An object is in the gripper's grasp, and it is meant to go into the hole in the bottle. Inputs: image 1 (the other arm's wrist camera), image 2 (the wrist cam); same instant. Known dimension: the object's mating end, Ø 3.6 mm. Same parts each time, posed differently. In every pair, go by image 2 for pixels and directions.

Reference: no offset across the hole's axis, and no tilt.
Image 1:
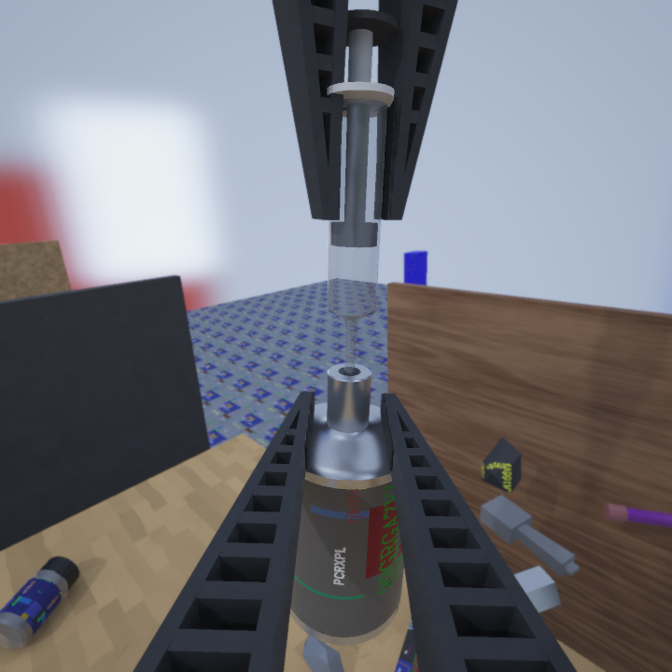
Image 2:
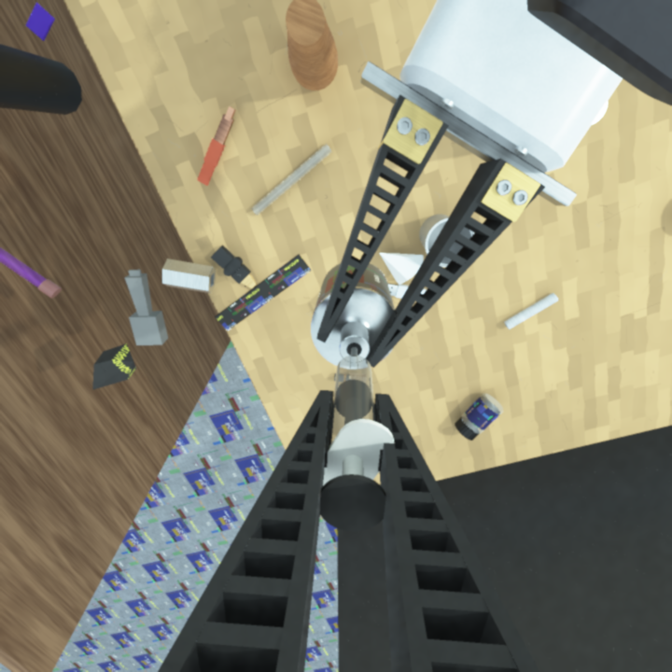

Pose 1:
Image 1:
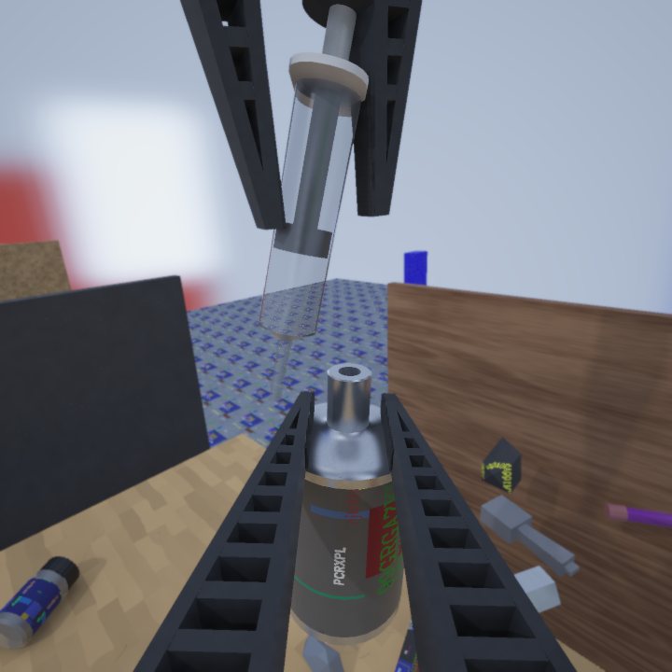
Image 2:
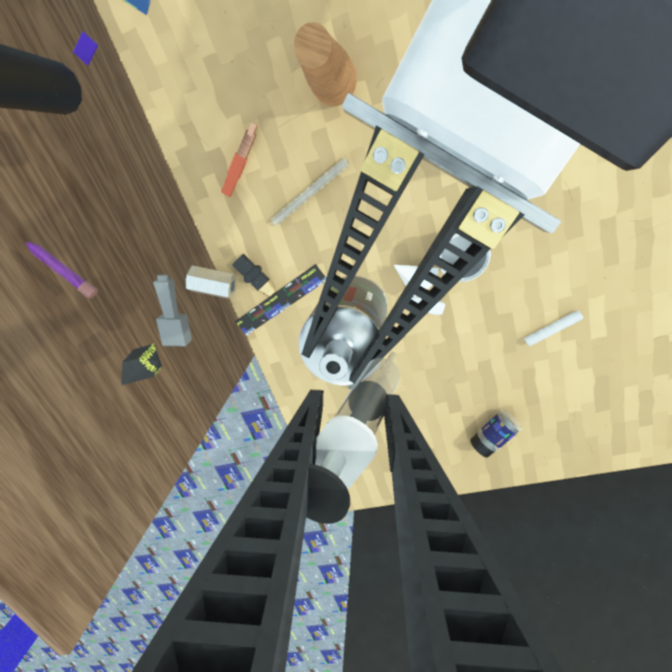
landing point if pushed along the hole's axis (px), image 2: (393, 353)
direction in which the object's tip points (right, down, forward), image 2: [0.35, -0.36, 0.87]
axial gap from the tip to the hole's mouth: 0.6 mm

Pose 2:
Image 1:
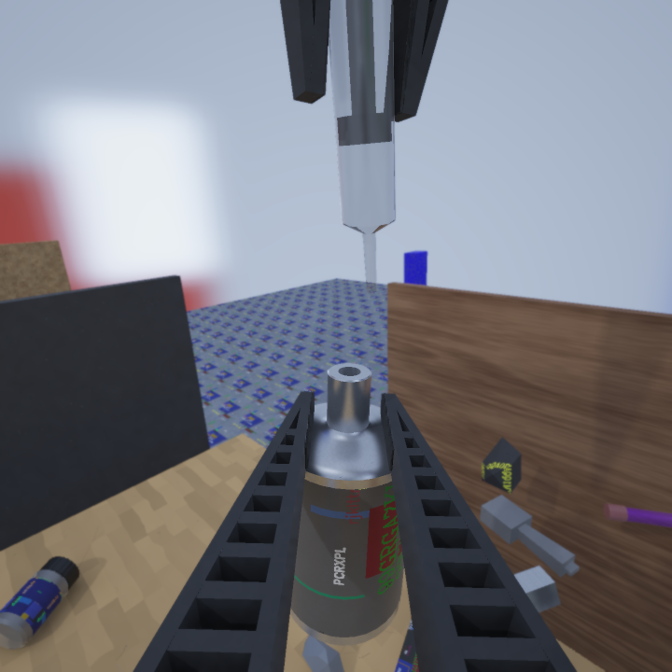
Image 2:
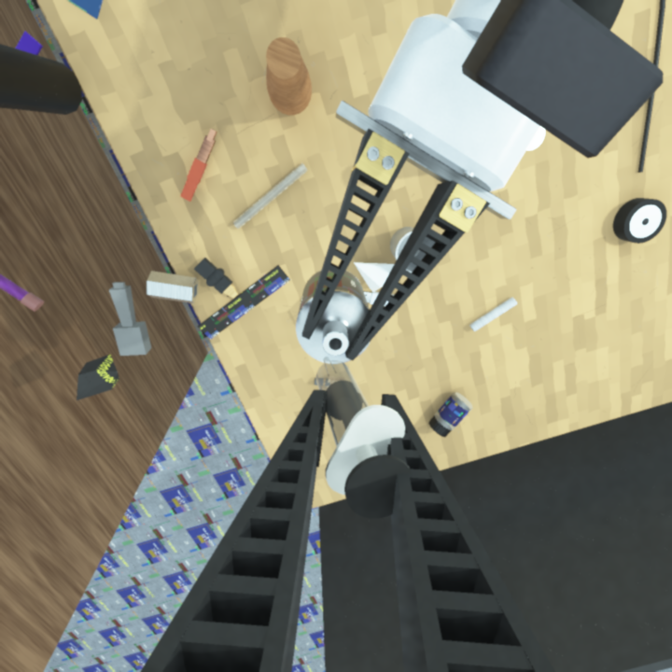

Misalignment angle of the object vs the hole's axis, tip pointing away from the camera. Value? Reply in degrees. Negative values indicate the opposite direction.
+4
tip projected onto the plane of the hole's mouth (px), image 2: (326, 338)
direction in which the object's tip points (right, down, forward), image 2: [-0.17, -0.29, 0.94]
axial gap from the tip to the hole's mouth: 25.5 mm

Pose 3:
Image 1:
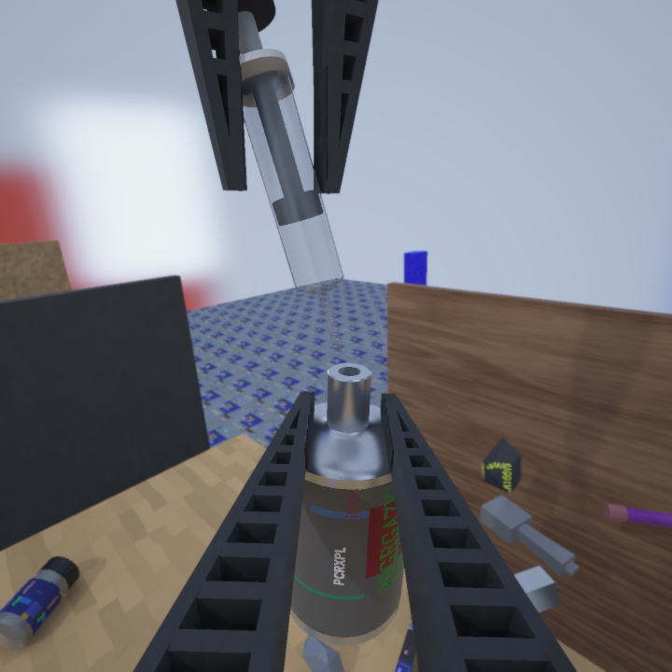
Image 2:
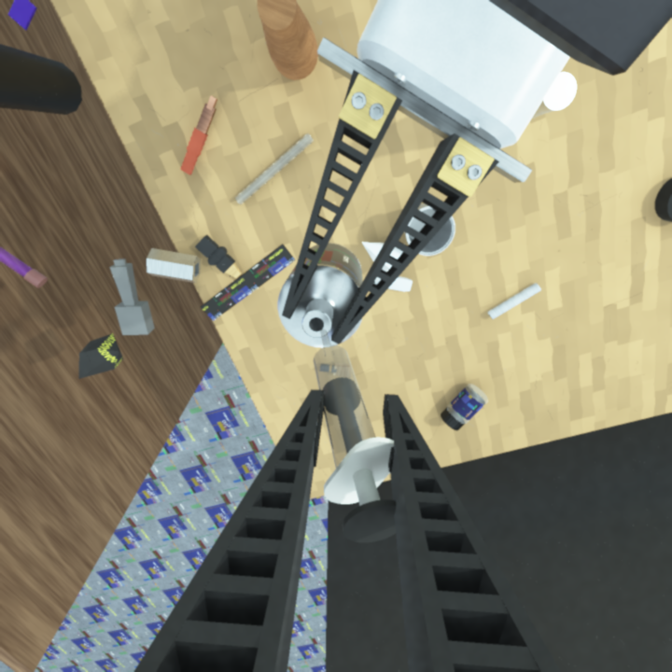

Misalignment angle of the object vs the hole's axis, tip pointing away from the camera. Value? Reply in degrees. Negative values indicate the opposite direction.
-9
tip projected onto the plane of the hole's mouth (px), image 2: (324, 324)
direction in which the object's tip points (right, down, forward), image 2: [-0.18, -0.57, 0.80]
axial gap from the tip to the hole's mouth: 8.5 mm

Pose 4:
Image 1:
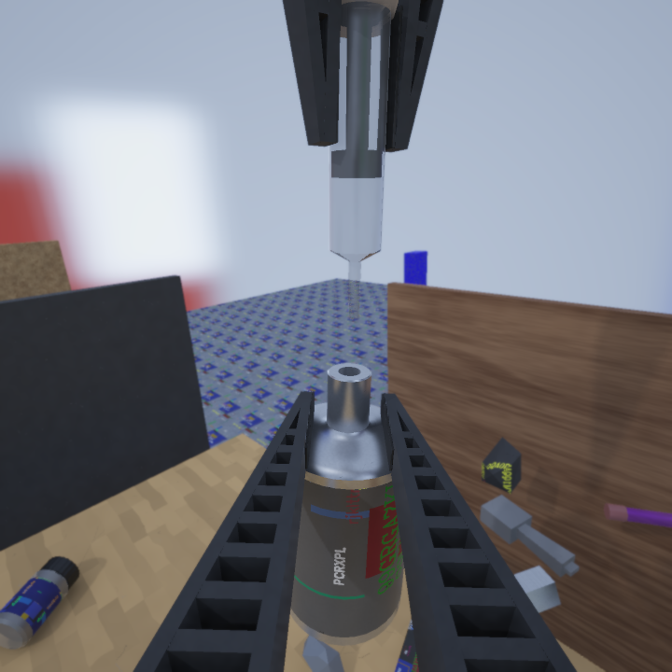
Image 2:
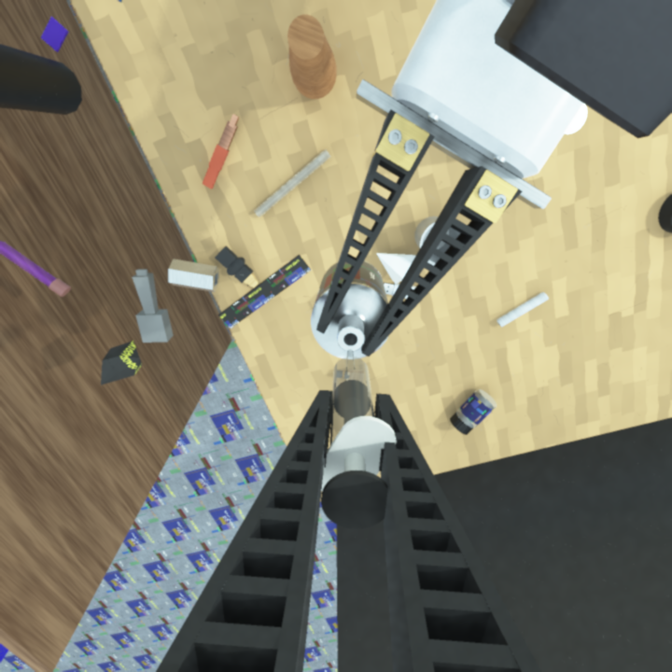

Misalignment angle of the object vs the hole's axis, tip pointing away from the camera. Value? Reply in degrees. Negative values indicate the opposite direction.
+1
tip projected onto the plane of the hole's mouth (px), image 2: (350, 337)
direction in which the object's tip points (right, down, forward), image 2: [0.02, -0.37, 0.93]
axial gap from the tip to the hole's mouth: 17.5 mm
